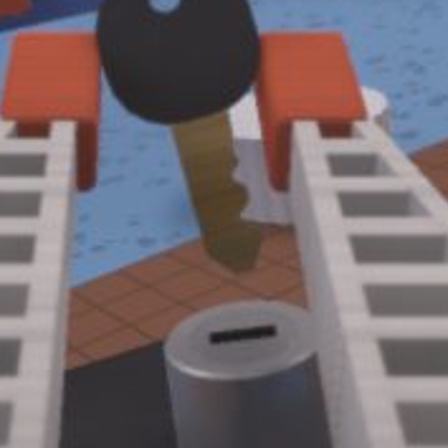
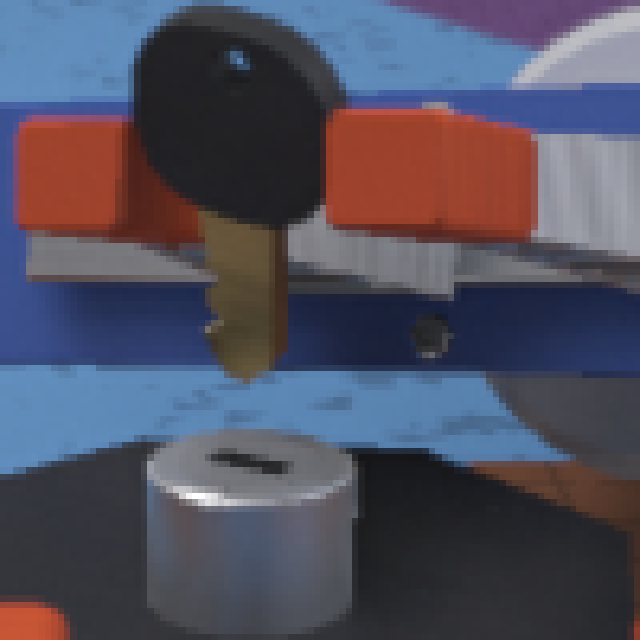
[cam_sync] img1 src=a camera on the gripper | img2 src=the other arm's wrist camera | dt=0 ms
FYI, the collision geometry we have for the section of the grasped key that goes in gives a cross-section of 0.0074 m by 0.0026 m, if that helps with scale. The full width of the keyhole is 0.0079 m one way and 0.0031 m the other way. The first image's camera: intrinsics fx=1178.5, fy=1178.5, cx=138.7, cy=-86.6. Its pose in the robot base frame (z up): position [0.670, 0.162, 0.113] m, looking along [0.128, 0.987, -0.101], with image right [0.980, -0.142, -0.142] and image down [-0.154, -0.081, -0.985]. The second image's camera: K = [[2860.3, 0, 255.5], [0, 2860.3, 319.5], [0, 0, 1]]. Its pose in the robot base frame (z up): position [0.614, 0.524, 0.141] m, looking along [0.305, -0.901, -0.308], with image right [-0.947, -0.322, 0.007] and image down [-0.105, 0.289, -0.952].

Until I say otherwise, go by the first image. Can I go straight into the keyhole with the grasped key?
No. Tilt the grasped key's top 9° right and 18° to the near side, pivoting on its lower end. Shift the grasped key 1.3 mm left and 1.0 mm to the far side. Then push it straight in.
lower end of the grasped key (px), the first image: (245, 271)
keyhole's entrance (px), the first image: (242, 334)
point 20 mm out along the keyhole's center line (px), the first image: (219, 171)
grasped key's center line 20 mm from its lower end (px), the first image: (196, 104)
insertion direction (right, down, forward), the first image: [0.14, 0.98, 0.10]
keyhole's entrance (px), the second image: (250, 462)
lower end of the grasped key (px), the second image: (244, 372)
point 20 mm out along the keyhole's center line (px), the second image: (251, 252)
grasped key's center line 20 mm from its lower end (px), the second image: (241, 192)
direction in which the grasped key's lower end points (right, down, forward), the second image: [0.01, 0.79, 0.62]
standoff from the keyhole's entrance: 8.2 mm
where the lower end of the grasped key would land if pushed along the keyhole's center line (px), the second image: (243, 456)
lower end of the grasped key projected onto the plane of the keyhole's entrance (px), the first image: (254, 337)
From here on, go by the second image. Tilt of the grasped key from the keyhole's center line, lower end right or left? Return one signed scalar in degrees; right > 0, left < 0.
1
